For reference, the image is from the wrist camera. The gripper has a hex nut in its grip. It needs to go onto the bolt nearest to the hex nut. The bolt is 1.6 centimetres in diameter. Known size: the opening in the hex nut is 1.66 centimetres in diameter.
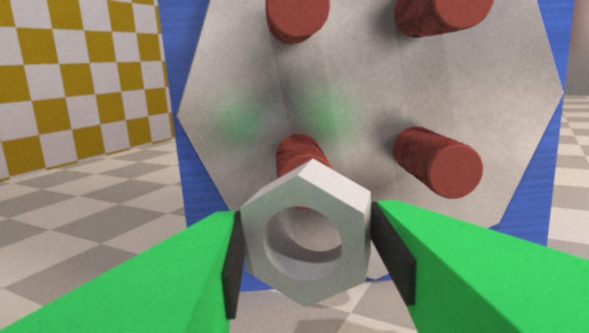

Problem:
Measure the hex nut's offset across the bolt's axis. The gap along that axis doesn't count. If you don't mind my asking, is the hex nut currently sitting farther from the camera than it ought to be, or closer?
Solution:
farther
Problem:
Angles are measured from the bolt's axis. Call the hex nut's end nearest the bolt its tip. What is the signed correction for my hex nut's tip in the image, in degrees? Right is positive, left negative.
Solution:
-18°
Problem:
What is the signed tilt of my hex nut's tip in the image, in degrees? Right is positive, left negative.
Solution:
18°
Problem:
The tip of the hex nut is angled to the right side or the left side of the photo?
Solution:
It is angled to the right side.
